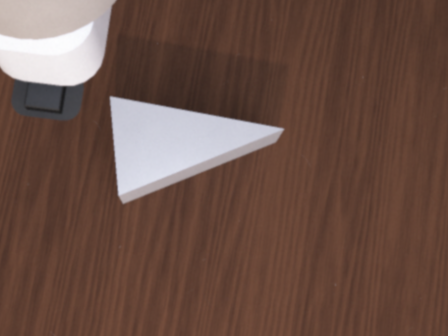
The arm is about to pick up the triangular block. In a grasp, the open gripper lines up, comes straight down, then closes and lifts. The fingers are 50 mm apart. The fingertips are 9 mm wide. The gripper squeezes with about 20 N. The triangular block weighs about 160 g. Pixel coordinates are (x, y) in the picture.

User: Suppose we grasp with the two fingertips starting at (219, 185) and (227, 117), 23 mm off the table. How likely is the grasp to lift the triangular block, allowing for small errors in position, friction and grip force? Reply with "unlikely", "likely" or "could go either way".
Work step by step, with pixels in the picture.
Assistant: Way in: clear.
The fingers overlap it by 18 mm from their tips.
Width at the pads: 26 mm
Once gripped, the pads press on it about 15° from head-on.
Weight: about 160 g
Center of mass: (171, 146), 38 mm horizontally from the middle of where it's gripped
The pads can hold that.
Answer: likely
